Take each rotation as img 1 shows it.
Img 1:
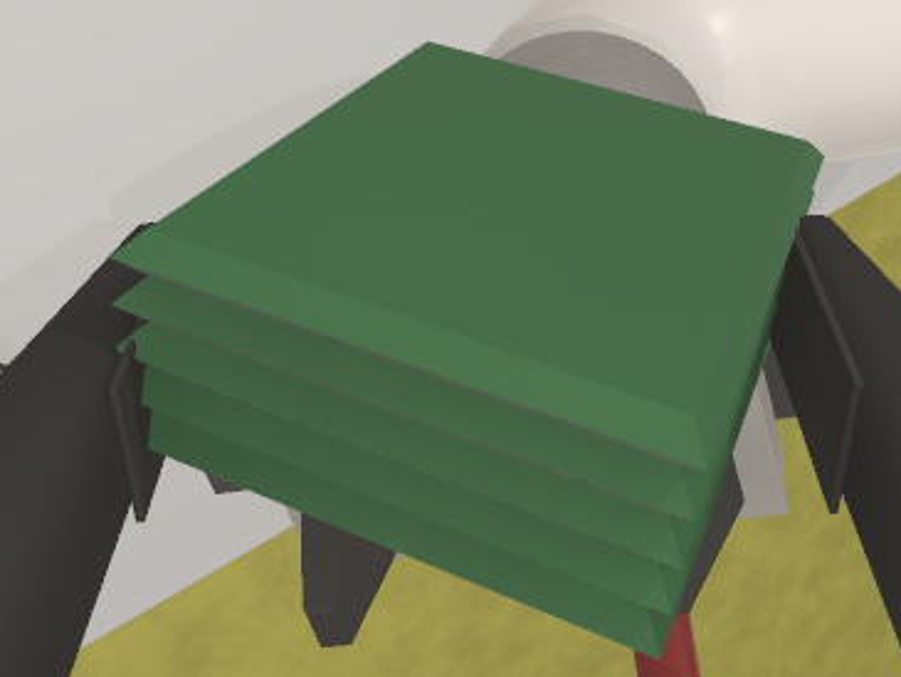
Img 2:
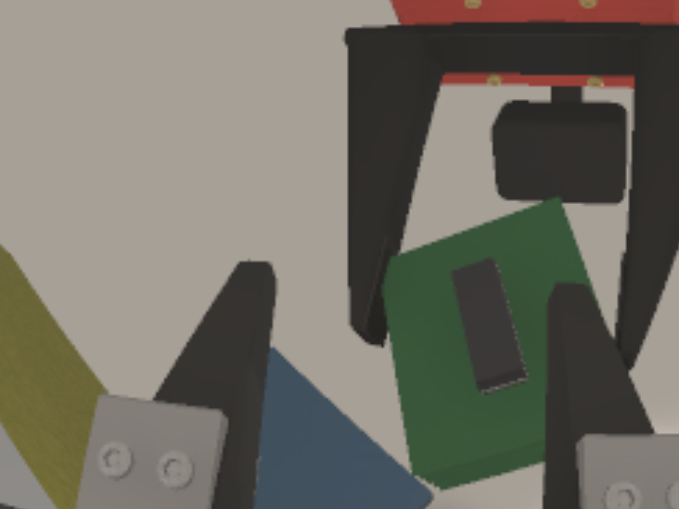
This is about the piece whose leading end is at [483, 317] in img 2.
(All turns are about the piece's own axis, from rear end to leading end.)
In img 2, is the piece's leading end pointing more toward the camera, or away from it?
Toward

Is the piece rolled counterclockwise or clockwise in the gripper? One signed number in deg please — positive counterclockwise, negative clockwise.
-23
